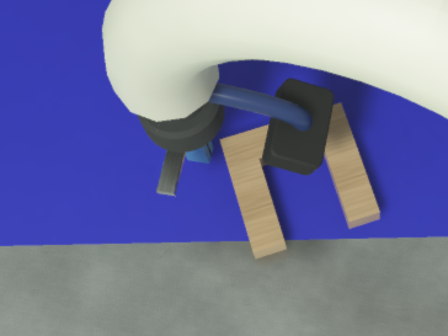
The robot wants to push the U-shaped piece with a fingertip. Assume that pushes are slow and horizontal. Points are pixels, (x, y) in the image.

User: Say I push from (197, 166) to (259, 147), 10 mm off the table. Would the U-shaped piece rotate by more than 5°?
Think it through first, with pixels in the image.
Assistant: In the image, it goes mostly right.
The center of mass is at (296, 170).
The push's line passes above the center of mass.
Pushing right, above the center of mass, turns it clockwise.
Answer: Yes
